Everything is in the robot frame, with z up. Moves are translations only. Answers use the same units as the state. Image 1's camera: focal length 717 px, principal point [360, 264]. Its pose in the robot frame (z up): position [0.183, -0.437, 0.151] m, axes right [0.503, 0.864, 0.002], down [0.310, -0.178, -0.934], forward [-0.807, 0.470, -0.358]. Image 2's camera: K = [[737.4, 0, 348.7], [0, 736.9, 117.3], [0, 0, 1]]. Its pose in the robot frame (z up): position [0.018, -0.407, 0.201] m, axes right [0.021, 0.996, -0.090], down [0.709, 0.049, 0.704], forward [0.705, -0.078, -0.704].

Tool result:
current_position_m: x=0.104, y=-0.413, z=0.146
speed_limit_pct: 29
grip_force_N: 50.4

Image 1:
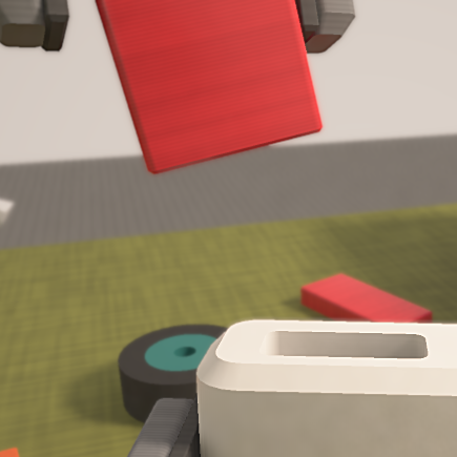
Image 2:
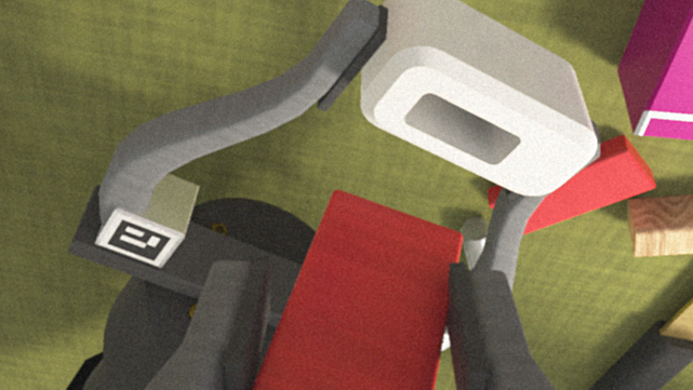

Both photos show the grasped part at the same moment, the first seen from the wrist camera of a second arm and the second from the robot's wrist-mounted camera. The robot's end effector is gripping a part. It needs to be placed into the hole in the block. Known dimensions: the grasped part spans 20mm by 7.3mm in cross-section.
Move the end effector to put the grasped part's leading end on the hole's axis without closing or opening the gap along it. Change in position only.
x=0.003, y=0.013, z=0.000
